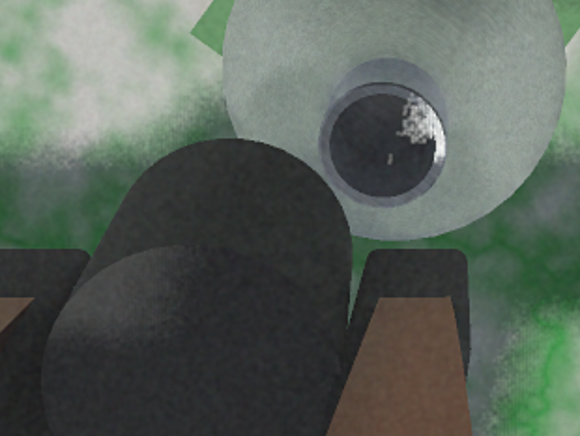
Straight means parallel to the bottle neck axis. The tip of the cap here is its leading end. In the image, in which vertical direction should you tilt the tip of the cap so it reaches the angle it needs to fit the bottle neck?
Down
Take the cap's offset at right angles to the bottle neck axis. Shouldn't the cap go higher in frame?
Yes
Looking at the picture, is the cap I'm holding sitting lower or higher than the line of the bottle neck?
lower
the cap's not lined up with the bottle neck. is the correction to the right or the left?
to the right
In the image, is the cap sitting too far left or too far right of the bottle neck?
Left
